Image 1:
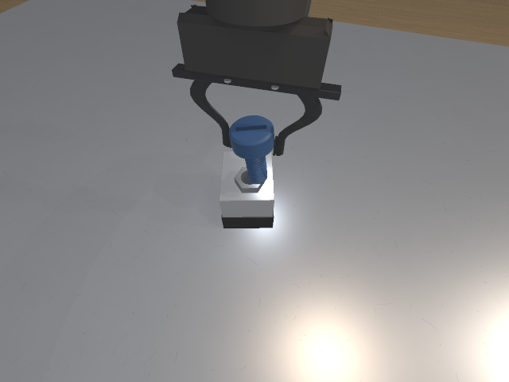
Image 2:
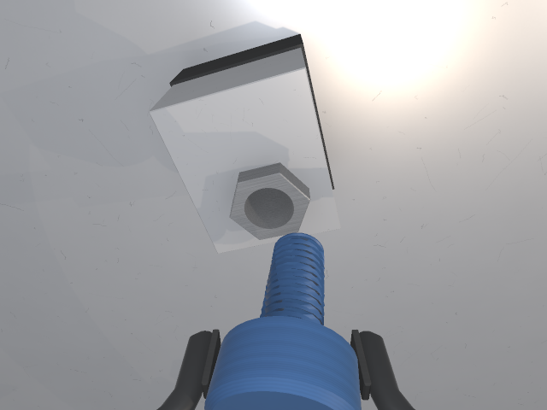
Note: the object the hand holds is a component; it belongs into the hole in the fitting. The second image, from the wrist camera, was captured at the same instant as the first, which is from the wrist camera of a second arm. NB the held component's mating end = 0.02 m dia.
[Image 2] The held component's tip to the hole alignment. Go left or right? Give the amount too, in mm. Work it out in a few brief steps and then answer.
Tip at [298, 251], hole at [269, 209]
Gap along the axis ≈ 15.0 mm
Pushed straight in, it lands at [297, 227]
Its miss has a component of 28.2 px right
Scale that way ≈ 2.42 px/mm
Offset = 28.2 / 2.42 = 11.7 mm
Answer: 11.7 mm left

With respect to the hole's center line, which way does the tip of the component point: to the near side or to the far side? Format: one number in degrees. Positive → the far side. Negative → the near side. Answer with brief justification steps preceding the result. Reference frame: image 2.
Tip at [298, 251]
50 mm back along its center line: [286, 374]
If it were straight, that would be at [306, 376]
The difference has a component of 0.6 px to the near side
At about 2.09 px/mm, that's 0.6 / 2.09 = 0.3 mm
Its back end leans asin(0.3 / 50) = 0° that way
Answer: 0

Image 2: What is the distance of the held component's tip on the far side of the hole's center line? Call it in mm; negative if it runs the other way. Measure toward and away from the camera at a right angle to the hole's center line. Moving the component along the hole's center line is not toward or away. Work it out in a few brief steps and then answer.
Image 2: tip at [298, 251], hole at [269, 209]
Image 1: tip at [258, 177], hole at [249, 177]
Let g be the gap along the axis, d the offset away from image 2's camera, and s the offset to the right in image 2
s ≈ 11.7 mm
In image 2 it looks 15.7 mm out along the axis: 0.57 g + 0.82 d - 0.06 s = 15.7
In image 1 it looks -0.4 mm out along the axis: 0.62 g - 0.76 d - 0.22 s = -0.4
Solving: g = 15.1 mm, d = 9.5 mm
Answer: 9.5
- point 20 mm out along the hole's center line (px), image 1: [249, 165]
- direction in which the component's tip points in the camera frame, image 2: [0.13, -0.55, 0.82]
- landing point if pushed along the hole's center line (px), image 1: [258, 186]

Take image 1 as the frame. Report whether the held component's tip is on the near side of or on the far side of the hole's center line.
near side
